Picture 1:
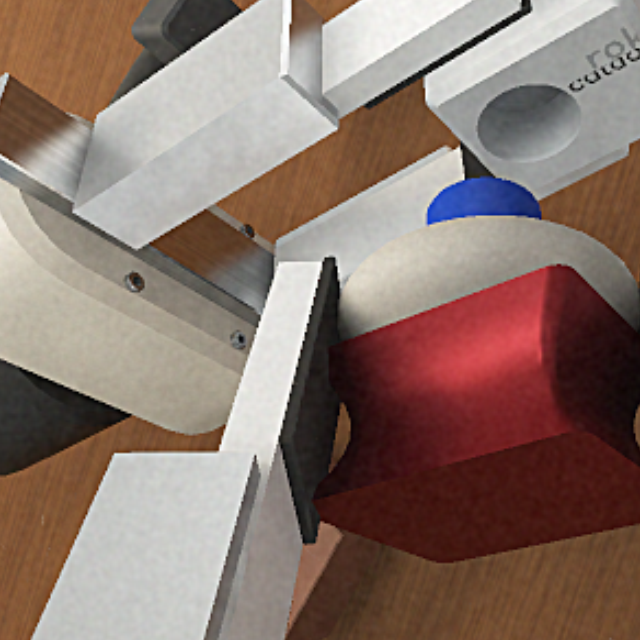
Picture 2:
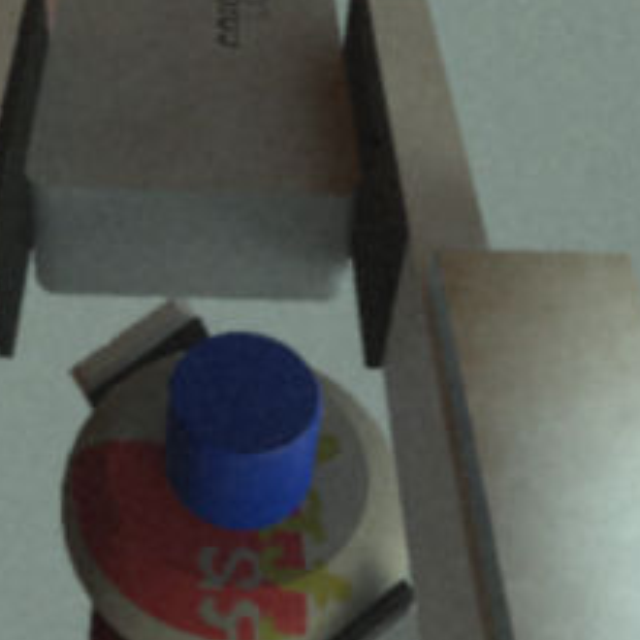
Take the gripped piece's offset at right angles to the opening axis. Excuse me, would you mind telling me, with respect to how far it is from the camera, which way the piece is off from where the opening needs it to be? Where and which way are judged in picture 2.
Too near the camera

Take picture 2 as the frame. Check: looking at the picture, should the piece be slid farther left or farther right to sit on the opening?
Farther left

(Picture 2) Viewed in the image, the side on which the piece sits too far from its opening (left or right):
Right

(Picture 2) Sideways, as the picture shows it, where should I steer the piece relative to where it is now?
Further left

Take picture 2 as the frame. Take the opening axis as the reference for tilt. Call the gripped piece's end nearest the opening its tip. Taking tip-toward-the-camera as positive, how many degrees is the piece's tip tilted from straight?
-4 degrees

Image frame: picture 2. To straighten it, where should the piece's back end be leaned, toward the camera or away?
It should be leaned away from the camera.
